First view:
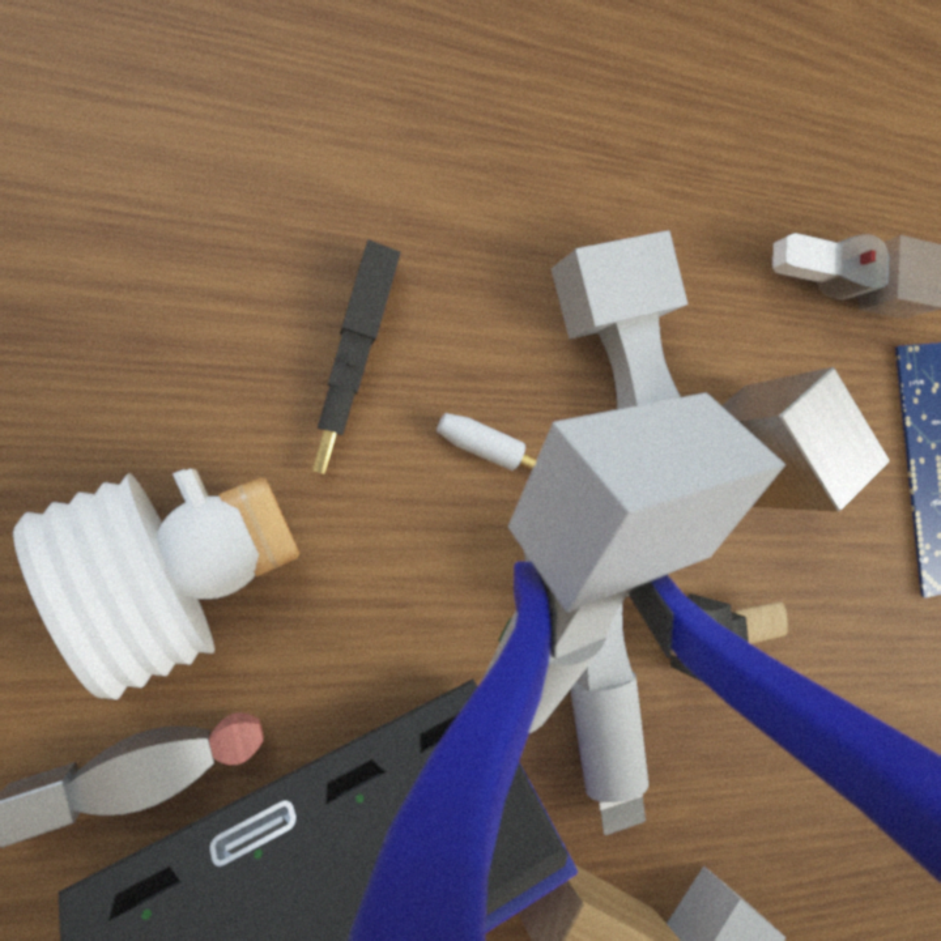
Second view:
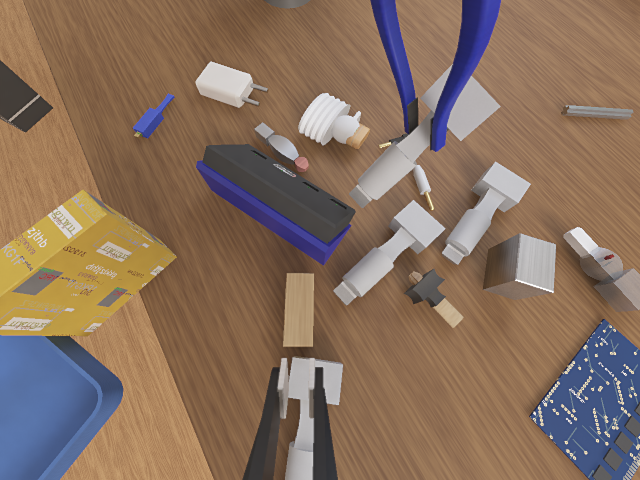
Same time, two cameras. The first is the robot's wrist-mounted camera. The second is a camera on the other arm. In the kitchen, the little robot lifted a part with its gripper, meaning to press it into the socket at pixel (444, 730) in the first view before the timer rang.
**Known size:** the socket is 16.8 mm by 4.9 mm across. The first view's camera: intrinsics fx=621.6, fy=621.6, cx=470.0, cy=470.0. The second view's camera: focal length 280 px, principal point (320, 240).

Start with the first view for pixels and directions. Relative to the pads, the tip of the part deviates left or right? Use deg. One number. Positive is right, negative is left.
-14
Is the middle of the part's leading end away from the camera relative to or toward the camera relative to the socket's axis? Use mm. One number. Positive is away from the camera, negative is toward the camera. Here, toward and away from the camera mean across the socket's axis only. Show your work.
The first view: tip at (499, 723), socket at (444, 730)
The second view: tip at (356, 200), socket at (338, 203)
Let g be the gap along the axis, d the offset away from the first view's camera, and s the offset to the right in the first view
s ≈ 14.7 mm
In the first view it looks -1.7 mm out along the axis: 0.34 g + 0.93 d - 0.11 s = -1.7
In the second view it looks 7.9 mm out along the axis: 0.94 g + 0.28 d - 0.17 s = 7.9
Solving: g = 12.4 mm, d = -4.6 mm
Answer: -4.6
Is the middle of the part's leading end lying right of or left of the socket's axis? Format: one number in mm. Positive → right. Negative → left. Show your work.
Tip at (499, 723), socket at (444, 730)
Gap along the axis ≈ 12.3 mm
Pushed straight in, it lands at (500, 739)
Its miss has a component of 54.2 px right
Scale that way ≈ 3.67 px/mm
Offset = 54.2 / 3.67 = 14.8 mm
Answer: 14.8
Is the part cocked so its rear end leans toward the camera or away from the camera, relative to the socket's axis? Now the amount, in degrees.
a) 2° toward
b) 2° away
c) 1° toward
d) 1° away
b
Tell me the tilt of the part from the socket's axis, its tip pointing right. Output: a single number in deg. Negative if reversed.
-17
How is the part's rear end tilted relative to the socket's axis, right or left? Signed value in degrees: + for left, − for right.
-17
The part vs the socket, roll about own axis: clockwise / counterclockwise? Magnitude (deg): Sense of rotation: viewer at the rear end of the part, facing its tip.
Counterclockwise, 2°
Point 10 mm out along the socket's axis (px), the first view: (441, 717)
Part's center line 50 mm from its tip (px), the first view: (565, 617)
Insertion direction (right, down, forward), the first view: [0.05, 0.67, 0.74]
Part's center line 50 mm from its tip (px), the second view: (408, 150)
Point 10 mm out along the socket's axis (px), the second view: (344, 192)
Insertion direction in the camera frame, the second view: [-0.42, 0.78, 0.46]
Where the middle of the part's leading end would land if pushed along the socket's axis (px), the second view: (348, 214)
